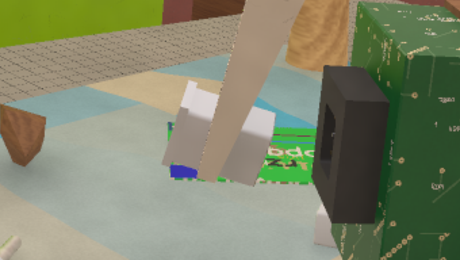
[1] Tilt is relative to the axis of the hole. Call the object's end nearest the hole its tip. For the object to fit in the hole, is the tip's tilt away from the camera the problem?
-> No

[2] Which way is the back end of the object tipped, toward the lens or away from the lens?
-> Away from the lens

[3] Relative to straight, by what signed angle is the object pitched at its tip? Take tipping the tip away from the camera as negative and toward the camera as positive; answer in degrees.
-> +4°

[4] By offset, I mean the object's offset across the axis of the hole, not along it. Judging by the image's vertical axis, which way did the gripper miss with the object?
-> Down

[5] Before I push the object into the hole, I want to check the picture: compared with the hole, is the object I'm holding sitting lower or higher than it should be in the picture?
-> lower

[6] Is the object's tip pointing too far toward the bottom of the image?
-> Yes

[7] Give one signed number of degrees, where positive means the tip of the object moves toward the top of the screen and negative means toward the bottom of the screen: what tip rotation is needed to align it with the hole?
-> 15

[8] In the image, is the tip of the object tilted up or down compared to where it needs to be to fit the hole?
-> down

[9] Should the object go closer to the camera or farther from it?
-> Closer

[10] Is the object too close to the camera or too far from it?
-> Too far

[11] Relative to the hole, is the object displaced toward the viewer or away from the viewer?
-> Away from the viewer
